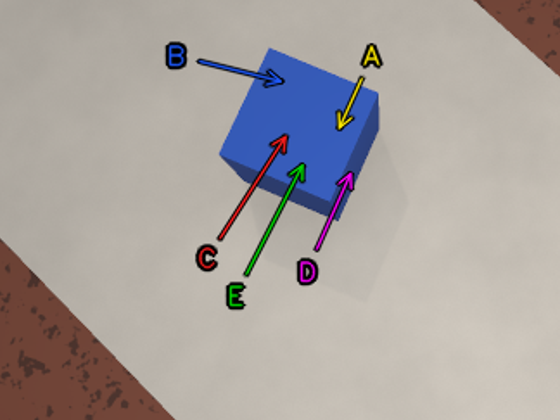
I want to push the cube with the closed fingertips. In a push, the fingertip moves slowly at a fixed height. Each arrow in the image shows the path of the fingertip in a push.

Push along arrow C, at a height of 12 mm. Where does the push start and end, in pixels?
From (220, 238) to (285, 137)

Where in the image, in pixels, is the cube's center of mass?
(306, 140)

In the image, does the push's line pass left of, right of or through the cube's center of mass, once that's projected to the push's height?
Left of it

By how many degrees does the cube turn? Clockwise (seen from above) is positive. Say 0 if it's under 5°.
39
